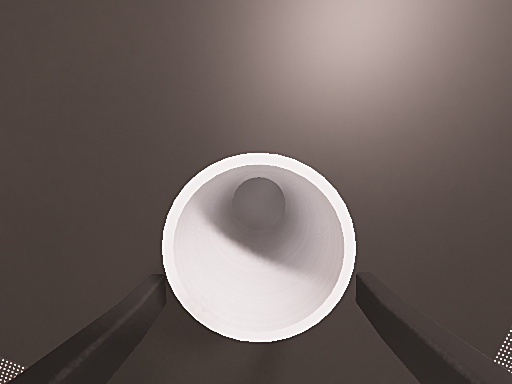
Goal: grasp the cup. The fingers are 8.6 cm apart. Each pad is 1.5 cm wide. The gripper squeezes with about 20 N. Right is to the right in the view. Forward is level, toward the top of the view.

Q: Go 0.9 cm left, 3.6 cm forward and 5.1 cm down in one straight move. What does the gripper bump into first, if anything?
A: Nothing
